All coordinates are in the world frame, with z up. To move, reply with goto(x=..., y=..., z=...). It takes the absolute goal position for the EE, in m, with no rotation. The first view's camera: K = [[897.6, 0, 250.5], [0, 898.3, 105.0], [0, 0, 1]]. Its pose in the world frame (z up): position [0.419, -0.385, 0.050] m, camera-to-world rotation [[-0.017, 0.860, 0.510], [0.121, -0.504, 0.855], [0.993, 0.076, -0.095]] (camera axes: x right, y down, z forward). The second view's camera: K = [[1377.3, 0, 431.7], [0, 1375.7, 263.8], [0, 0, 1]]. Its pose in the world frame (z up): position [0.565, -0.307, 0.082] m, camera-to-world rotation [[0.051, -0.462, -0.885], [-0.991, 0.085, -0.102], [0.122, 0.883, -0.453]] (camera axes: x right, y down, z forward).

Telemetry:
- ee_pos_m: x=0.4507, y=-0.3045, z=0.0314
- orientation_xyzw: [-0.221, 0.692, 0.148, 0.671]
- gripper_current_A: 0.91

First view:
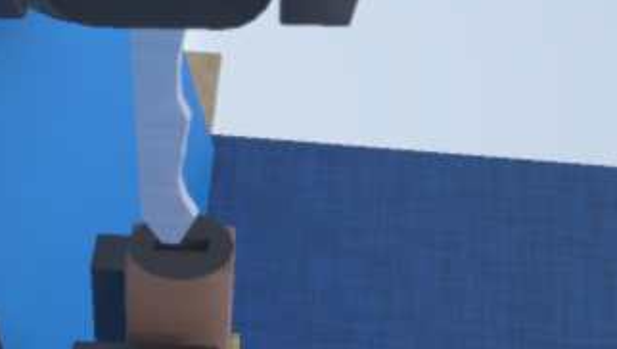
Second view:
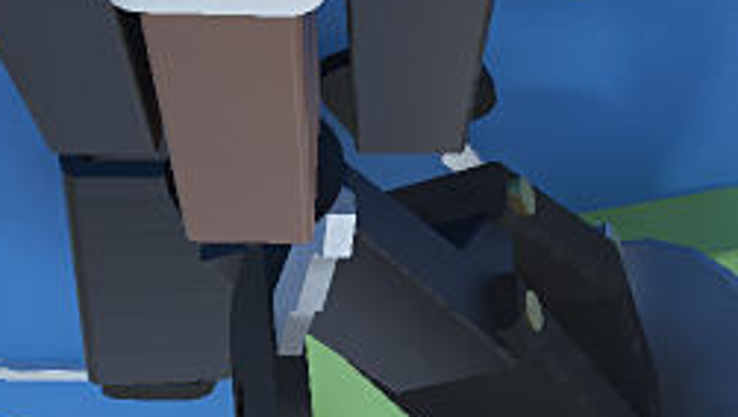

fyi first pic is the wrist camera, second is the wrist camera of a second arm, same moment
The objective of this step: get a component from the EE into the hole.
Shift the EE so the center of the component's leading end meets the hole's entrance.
goto(x=0.4562, y=-0.2988, z=0.0312)
